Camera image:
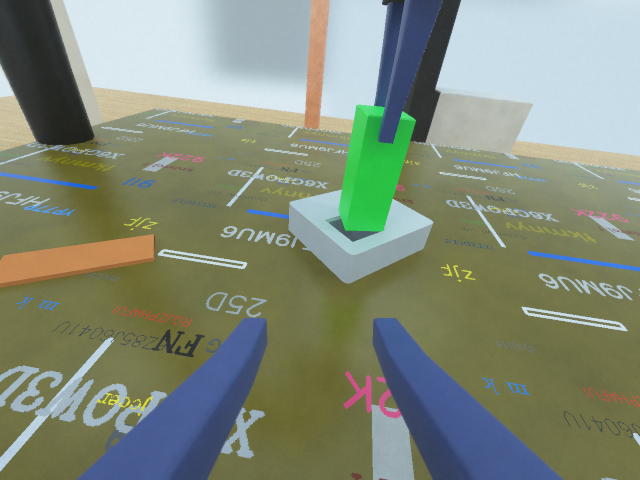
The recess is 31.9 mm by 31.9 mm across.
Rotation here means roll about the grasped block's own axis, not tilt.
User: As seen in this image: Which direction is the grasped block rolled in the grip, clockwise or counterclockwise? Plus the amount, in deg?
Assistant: 9 degrees counterclockwise
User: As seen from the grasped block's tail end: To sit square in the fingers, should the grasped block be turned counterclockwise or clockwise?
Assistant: clockwise
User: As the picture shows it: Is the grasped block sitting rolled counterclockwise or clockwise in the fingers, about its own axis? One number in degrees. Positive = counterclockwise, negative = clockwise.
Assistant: 9
